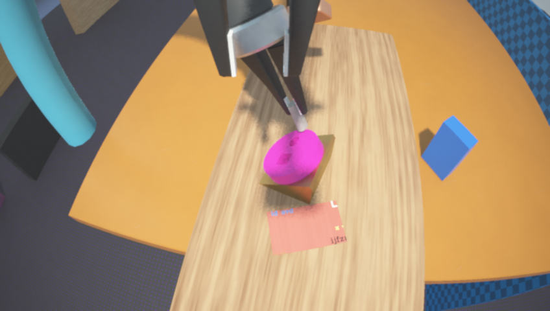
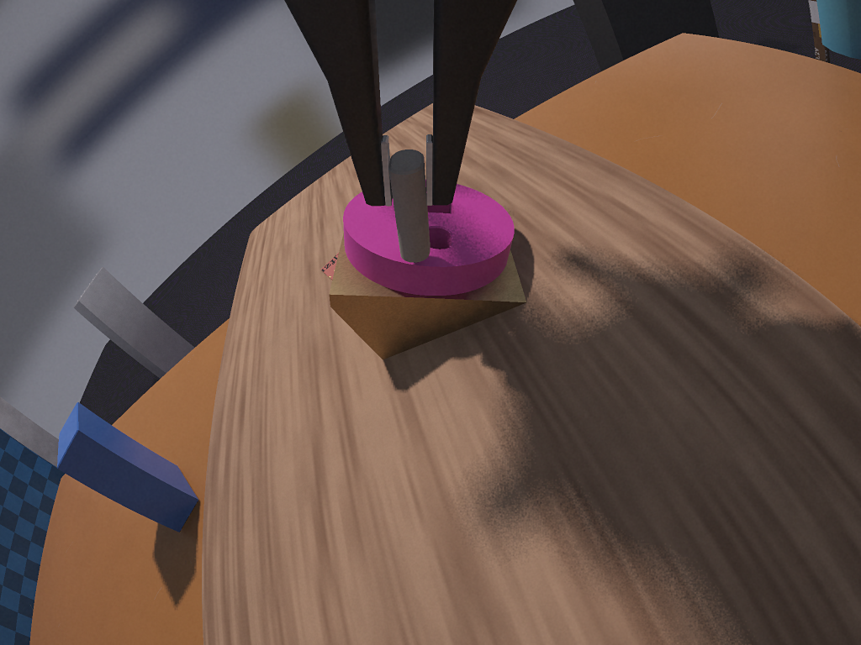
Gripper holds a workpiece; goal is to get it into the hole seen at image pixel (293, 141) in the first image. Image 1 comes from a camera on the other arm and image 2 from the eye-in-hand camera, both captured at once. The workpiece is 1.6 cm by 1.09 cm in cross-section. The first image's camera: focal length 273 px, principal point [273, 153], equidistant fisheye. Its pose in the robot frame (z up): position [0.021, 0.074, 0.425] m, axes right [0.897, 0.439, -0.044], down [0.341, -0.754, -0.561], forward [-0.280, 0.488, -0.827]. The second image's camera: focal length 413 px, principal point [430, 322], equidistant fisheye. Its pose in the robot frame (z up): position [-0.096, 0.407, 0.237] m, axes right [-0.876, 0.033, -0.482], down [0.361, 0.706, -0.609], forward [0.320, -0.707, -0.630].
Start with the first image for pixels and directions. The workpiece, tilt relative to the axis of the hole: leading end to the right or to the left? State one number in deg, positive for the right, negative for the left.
-10
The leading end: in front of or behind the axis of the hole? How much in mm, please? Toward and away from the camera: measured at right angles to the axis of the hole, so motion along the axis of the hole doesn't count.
Behind, 4.6 mm
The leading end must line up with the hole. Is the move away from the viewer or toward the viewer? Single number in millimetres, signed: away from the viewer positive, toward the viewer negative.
-4.6
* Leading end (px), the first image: [303, 128]
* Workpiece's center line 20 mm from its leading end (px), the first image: [297, 115]
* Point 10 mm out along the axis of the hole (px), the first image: [289, 135]
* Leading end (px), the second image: [415, 249]
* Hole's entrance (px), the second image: [437, 236]
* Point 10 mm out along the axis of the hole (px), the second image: [440, 216]
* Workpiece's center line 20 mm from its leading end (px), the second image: [410, 205]
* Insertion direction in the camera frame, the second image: [-0.08, 0.71, 0.70]
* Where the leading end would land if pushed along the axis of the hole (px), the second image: [414, 260]
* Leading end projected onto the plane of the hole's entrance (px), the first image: [305, 130]
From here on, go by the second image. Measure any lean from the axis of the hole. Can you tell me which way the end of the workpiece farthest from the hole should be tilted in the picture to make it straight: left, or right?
Right
